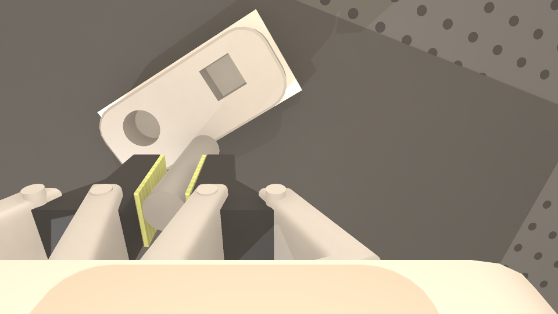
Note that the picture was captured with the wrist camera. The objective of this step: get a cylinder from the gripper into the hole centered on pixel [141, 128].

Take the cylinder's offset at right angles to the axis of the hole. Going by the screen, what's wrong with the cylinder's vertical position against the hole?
It's low
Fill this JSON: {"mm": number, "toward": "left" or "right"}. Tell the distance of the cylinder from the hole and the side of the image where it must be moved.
{"mm": 22.0, "toward": "left"}
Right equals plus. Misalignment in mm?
22.0 mm
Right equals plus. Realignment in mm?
-22.0 mm
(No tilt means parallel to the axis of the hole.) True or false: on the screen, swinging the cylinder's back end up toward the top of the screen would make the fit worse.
False
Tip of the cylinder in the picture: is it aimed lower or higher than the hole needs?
higher
